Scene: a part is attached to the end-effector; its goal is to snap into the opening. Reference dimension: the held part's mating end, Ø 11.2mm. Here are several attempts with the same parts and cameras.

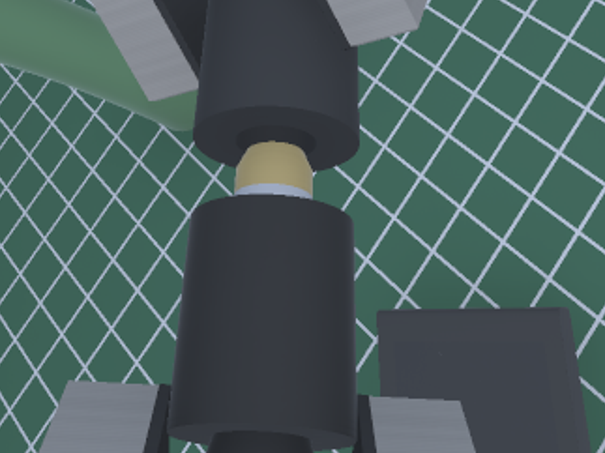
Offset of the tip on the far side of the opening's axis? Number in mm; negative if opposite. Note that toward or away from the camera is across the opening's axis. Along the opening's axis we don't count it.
0
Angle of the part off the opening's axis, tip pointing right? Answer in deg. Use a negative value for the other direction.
0

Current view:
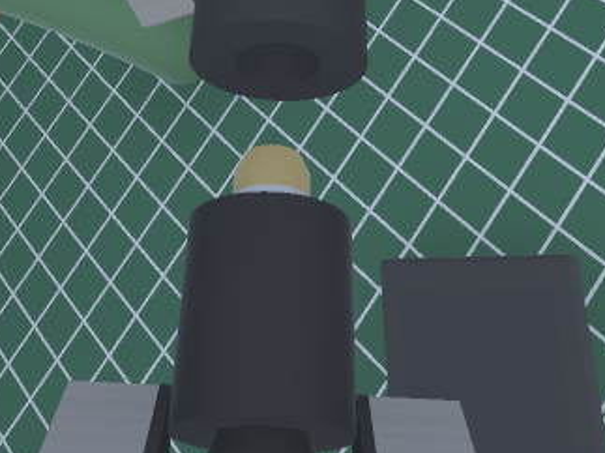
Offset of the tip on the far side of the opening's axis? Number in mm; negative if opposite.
17
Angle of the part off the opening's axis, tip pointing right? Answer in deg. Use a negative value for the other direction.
-1

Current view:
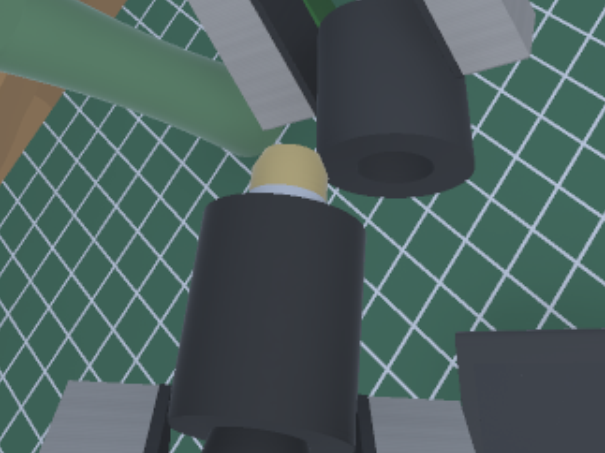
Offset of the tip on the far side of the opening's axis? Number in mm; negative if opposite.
-10
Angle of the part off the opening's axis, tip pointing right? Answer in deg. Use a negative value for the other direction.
4

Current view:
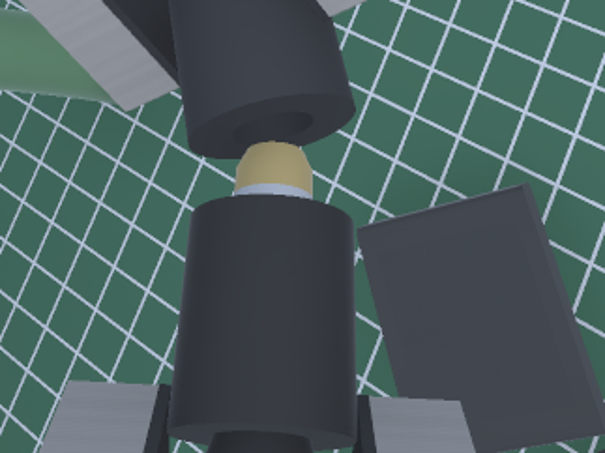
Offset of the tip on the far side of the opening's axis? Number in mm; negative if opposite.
4
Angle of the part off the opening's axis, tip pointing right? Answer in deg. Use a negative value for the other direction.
14

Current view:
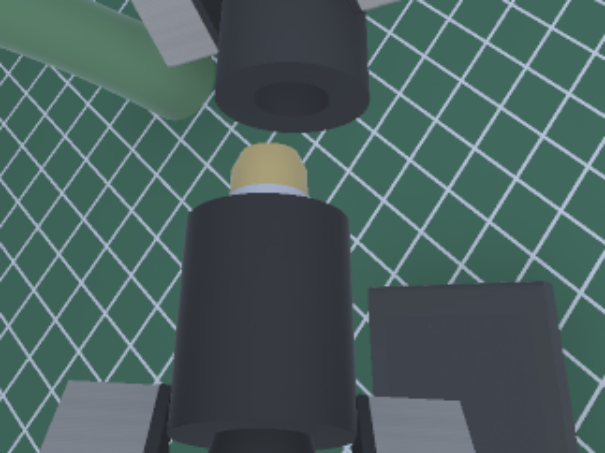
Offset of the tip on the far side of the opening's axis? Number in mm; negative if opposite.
-3
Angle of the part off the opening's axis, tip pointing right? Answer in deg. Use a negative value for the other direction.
-1

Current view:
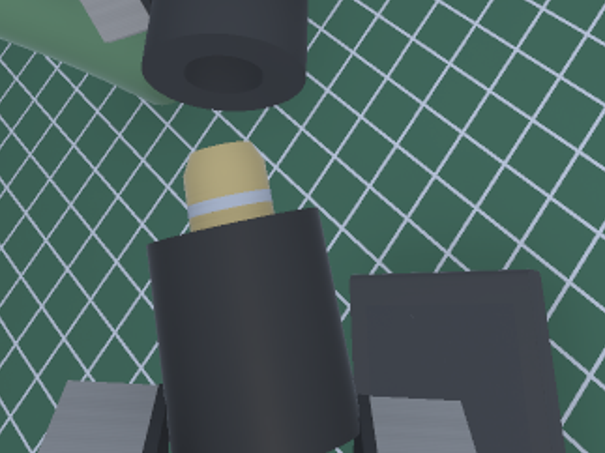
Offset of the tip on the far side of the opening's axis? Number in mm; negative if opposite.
-4
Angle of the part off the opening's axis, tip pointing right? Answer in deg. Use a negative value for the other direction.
-15

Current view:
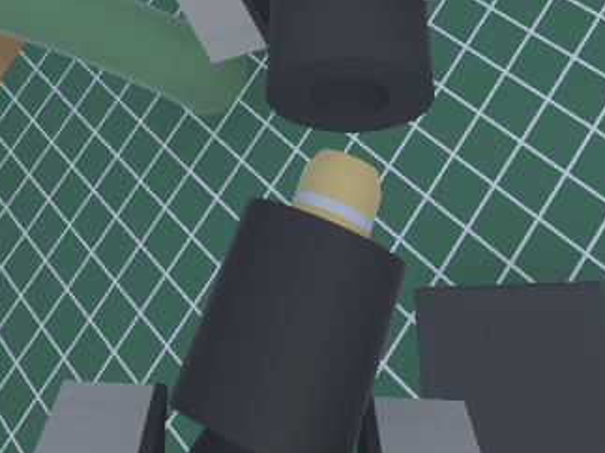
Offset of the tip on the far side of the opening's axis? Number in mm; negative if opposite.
0
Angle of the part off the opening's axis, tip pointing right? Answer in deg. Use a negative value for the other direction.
20
